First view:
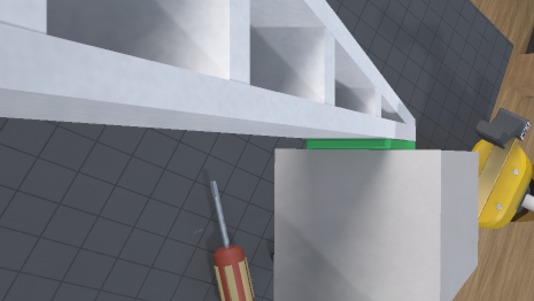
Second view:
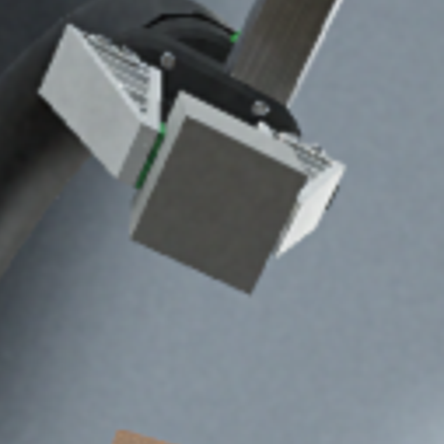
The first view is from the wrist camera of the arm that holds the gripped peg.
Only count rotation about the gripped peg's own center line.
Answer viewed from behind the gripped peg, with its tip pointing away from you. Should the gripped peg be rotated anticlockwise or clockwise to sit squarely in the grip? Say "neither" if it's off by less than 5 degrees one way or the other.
neither
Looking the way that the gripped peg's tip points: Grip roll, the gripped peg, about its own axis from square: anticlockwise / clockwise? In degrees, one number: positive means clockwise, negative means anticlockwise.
0
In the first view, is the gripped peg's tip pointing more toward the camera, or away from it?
Away
